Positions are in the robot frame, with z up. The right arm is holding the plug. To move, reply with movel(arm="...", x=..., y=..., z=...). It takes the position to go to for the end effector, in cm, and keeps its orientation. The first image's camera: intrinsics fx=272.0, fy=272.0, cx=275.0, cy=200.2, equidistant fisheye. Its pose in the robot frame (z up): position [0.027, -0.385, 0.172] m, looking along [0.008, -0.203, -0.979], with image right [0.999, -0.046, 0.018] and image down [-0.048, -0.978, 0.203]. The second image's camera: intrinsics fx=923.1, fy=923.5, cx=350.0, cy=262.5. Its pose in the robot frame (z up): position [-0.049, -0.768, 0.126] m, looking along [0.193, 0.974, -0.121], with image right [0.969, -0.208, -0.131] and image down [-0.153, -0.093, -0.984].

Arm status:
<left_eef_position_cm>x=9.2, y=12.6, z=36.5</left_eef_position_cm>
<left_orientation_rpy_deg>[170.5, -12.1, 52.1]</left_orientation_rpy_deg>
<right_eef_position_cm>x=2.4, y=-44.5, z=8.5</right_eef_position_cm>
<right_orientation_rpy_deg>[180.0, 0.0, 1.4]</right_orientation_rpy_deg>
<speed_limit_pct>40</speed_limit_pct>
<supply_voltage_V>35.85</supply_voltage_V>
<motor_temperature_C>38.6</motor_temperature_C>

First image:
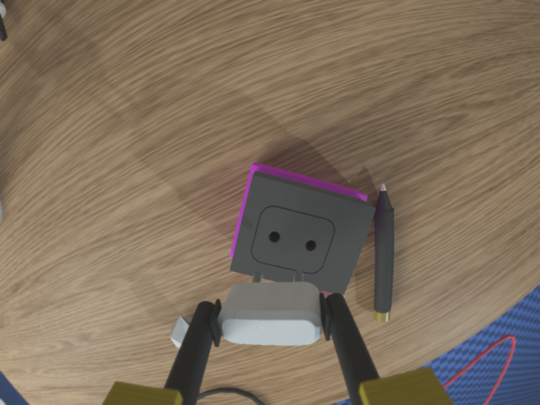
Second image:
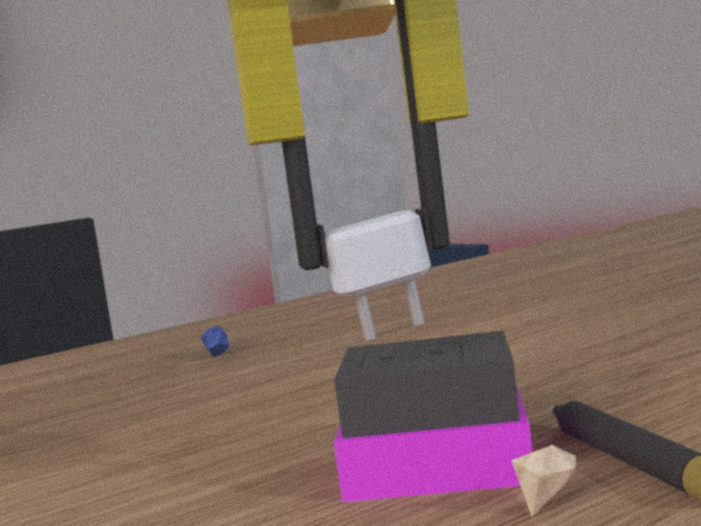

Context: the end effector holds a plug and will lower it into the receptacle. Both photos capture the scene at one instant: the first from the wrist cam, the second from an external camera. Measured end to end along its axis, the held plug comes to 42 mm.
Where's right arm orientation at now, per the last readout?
[180.0, 0.0, 1.4]

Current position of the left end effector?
x=9.2, y=12.6, z=36.5

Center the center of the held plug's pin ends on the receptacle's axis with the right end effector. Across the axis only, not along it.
movel(arm="right", x=3.2, y=-43.3, z=8.5)
